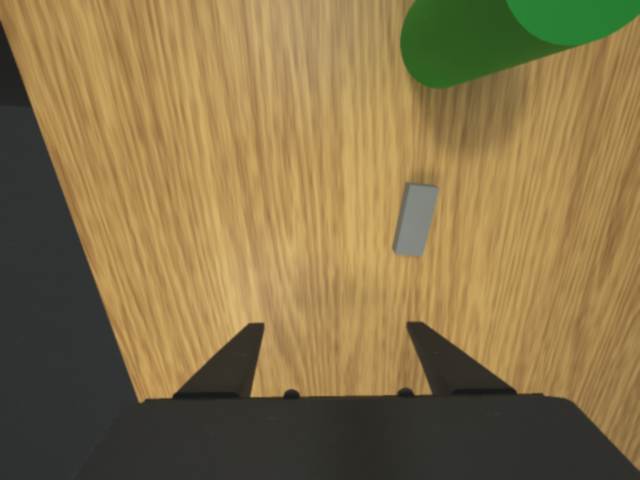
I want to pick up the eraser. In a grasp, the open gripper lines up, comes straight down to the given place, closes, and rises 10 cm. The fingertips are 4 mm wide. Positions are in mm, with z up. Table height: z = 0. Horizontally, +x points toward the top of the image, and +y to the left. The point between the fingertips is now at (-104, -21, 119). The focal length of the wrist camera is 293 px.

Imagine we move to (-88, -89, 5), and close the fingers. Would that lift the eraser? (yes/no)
yes

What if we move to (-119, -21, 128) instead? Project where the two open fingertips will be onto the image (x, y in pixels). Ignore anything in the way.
(263, 365) and (409, 364)

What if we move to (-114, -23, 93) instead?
(275, 312) and (394, 311)

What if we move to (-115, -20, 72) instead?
(275, 294) and (381, 294)

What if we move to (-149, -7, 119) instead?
(244, 397) and (372, 395)

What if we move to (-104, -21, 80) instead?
(274, 285) and (387, 285)

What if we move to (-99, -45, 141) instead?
(314, 350) and (483, 348)

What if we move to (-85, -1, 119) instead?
(217, 290) and (367, 289)

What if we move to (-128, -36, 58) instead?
(302, 300) and (398, 299)
